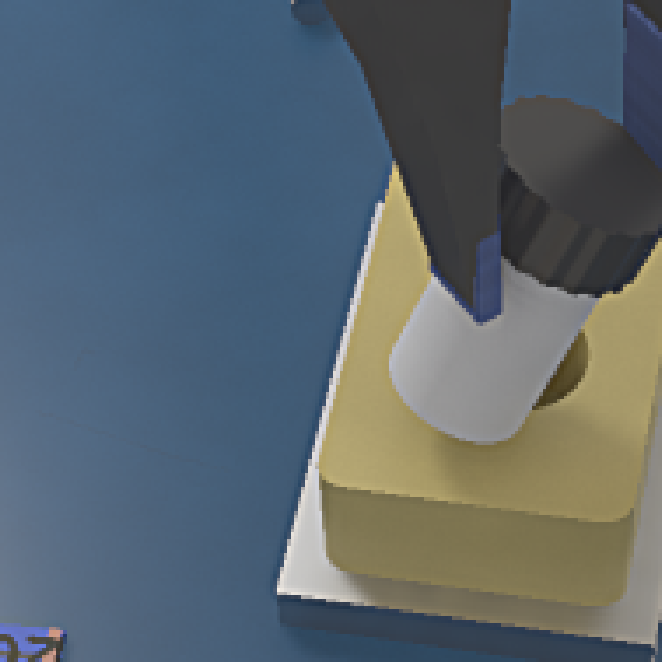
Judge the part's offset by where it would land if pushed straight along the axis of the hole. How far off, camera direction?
16.8 mm too close to the camera.

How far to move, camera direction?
16.8 mm away from the camera.

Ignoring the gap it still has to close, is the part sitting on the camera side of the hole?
Yes

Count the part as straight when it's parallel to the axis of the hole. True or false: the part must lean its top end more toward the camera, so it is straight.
True

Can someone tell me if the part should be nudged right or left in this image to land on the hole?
It should be nudged right.

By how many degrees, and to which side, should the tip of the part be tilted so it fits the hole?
25° to the right

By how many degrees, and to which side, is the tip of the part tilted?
25° to the left

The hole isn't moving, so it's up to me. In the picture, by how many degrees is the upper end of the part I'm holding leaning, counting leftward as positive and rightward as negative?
-25°
